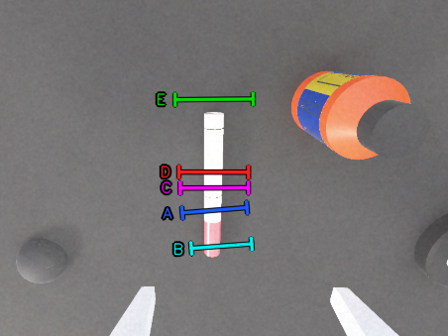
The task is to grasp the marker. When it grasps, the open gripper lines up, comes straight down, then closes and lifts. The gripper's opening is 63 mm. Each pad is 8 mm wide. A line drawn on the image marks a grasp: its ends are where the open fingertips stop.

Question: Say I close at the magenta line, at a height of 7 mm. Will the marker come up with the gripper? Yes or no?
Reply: Yes
